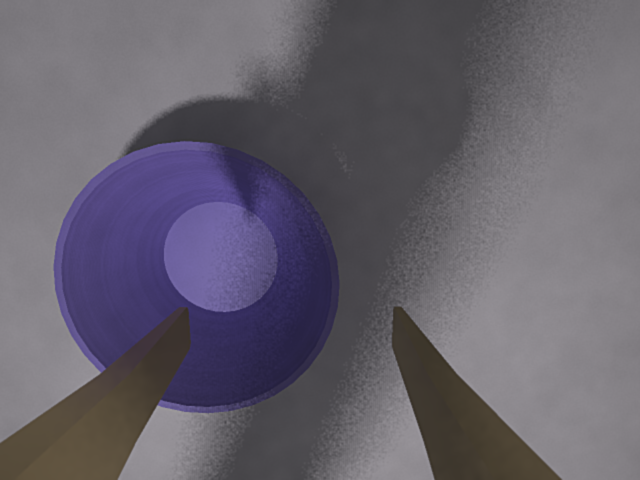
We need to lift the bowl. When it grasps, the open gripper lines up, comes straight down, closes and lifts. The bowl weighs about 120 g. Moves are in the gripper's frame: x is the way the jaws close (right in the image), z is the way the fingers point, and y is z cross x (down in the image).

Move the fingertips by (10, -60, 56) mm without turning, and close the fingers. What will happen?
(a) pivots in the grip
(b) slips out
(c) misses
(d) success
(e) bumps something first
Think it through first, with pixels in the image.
Open fingertips: (236, 158) and (398, 158)
Their height above the table: 37 mm
Way in: a finger hits the bowl at (229, 157).
Answer: e

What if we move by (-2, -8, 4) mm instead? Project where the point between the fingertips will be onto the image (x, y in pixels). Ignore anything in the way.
(287, 301)

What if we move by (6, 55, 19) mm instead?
(308, 424)
